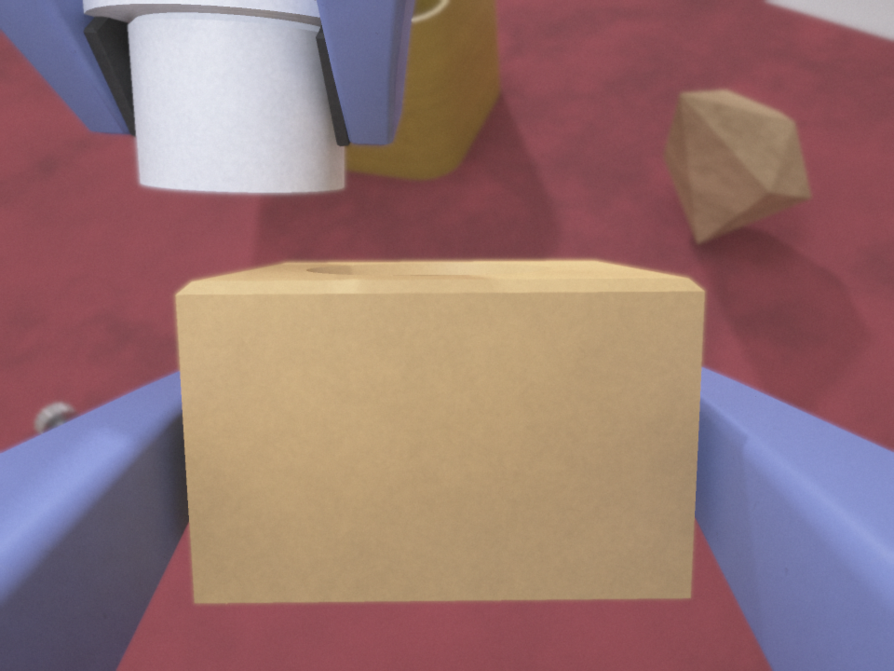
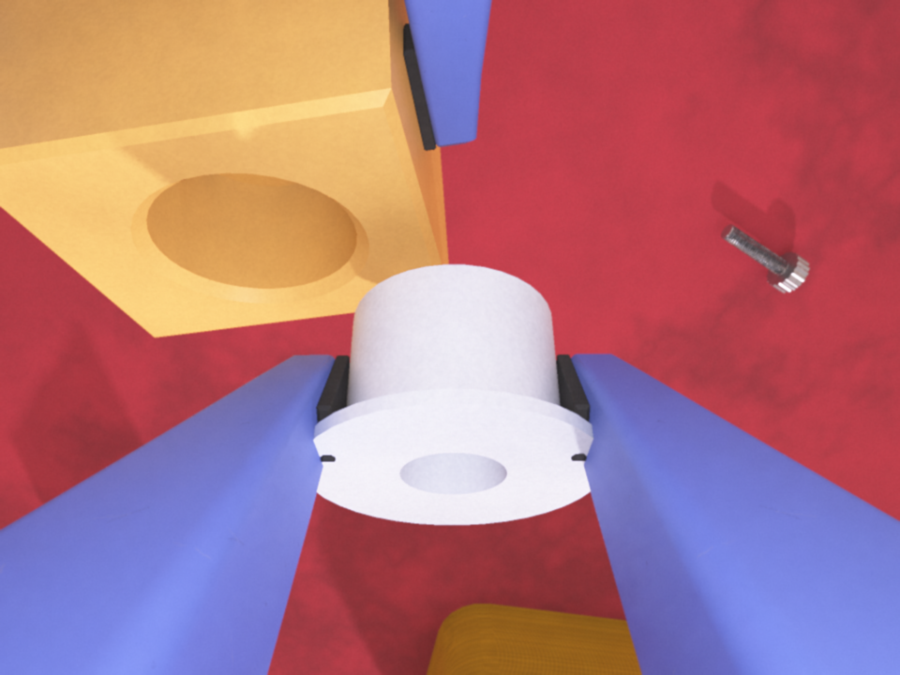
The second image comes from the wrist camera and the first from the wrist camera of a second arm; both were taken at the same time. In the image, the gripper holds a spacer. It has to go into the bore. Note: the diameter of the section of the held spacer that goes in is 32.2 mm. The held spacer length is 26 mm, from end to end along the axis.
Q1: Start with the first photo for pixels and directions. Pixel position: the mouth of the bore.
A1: (429, 268)

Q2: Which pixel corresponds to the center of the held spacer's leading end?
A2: (245, 184)

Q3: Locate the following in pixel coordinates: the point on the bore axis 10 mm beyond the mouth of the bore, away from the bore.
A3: (428, 201)

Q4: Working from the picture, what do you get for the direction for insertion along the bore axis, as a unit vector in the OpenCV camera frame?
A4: [0.01, 0.99, 0.14]

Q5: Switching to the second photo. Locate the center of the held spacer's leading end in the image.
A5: (452, 327)

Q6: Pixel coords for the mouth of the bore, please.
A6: (254, 247)

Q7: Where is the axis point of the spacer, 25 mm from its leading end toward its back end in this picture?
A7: (453, 470)

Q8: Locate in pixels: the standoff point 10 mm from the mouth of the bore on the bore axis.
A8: (251, 301)

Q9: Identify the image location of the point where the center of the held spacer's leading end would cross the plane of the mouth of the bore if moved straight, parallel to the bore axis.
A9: (447, 257)

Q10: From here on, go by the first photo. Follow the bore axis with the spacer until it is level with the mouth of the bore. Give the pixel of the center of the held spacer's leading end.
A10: (249, 266)

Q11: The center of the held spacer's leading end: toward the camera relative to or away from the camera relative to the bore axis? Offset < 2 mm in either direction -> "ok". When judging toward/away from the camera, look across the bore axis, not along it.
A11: away

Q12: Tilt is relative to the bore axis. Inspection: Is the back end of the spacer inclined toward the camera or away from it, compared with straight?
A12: The back end is inclined 8° toward the camera.

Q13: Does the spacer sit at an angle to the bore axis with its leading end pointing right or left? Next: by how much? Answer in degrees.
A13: left, 1 degree
